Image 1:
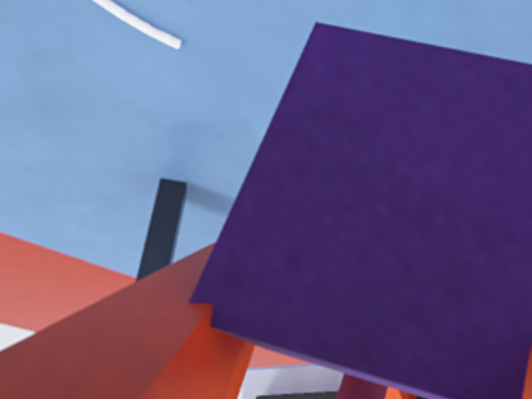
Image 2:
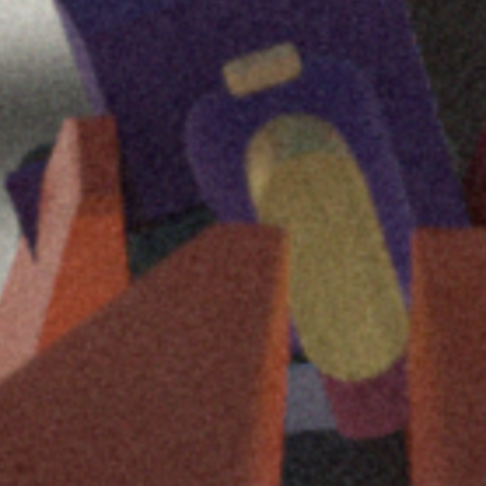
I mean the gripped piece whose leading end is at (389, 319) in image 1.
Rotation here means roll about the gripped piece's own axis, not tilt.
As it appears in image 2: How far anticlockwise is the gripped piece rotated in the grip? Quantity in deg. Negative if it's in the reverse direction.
15
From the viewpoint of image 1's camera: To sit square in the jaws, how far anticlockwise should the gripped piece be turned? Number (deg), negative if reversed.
15
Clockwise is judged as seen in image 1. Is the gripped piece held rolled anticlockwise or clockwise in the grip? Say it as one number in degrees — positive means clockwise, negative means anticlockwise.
15
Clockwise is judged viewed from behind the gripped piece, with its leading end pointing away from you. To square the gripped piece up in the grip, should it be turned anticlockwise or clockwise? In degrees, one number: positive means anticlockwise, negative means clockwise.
15
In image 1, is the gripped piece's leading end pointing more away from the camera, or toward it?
away
